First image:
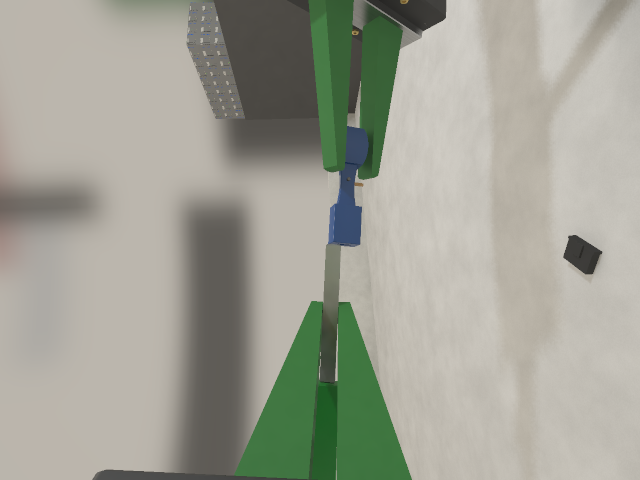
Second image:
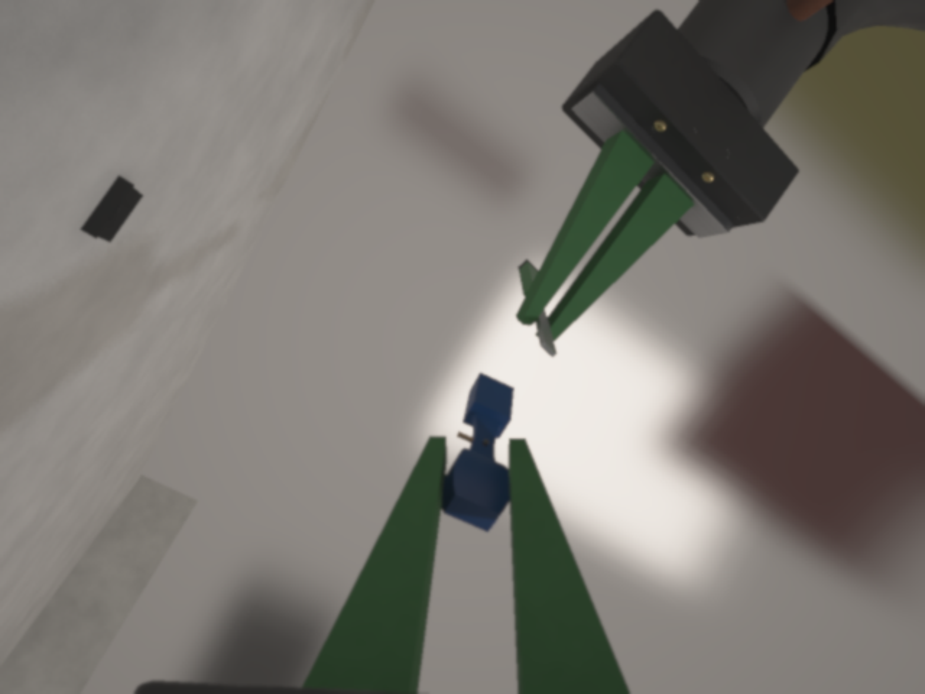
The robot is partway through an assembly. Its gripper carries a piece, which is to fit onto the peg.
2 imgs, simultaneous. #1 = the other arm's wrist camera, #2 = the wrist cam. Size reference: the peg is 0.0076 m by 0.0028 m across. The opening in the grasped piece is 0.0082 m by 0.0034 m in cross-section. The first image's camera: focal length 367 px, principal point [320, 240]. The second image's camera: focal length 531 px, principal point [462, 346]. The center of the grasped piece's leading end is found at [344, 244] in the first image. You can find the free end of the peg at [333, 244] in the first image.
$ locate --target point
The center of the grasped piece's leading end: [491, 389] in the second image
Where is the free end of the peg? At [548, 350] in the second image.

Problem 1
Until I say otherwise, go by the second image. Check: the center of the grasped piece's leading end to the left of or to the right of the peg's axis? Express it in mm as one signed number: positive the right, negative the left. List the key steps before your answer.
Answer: Leading end at [491, 389], peg at [548, 350]
Gap along the axis ≈ 1.1 mm
Pushed straight on, it lands at [491, 388]
Its miss has a component of 61.0 px to the left
Scale that way ≈ 2.36 px/mm
Offset = 61.0 / 2.36 = 25.8 mm
Answer: -25.8

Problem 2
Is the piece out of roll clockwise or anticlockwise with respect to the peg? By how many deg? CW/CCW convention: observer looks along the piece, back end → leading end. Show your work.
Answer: Across its leading end, its midline runs from [474, 381] to [508, 397]
Matched to the peg, that would run from [478, 377] to [505, 401]
So it's rolled about 19° anticlockwise
Answer: Anticlockwise, 19°

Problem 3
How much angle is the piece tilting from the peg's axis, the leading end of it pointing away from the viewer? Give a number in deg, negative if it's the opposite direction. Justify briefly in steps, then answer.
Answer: Leading end at [491, 389]
50 mm back along its center line: [479, 467]
If it were straight, that would be at [491, 457]
The difference has a component of 8.8 px away from the viewer
At about 2.4 px/mm, that's 8.8 / 2.4 = 3.7 mm
Its back end leans asin(3.7 / 50) = 4° that way, so its leading end points toward the viewer
Answer: -4

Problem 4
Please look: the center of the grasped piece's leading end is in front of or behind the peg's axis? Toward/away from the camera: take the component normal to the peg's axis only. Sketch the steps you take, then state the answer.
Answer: The second image: leading end at [491, 389], peg at [548, 350]
The first image: leading end at [344, 244], peg at [333, 244]
Let g be the gap along the axis, d the offset away from the second image's camera, and s the offset to the right in the second image
s ≈ -25.8 mm
In the second image it looks 10.7 mm out along the axis: 0.42 g + 0.9 d + 0.13 s = 10.7
In the first image it looks 0.0 mm out along the axis: 1.0 g - 0.02 d + 0.03 s = 0.0
Solving: g = 1.1 mm, d = 15.1 mm
Answer: Behind

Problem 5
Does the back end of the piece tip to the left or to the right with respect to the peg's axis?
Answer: Left

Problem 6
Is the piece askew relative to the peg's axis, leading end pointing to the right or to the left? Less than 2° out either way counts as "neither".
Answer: Right

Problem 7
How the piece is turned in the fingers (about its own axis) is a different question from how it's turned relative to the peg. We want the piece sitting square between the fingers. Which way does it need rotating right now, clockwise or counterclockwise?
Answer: It needs rotating counterclockwise, by 25°.
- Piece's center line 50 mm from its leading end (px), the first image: [348, 163]
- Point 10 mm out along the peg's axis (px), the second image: [551, 360]
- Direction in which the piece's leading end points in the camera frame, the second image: [0.13, -0.47, 0.87]
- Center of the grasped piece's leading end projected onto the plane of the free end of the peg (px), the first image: [343, 246]

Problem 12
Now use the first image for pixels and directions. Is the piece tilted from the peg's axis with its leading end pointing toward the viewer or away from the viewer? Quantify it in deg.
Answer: Toward, 7°

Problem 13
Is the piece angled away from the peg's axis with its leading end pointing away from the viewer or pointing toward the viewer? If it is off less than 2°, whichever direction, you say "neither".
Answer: Toward

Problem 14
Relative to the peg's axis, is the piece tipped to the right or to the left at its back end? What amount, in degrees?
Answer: 0°
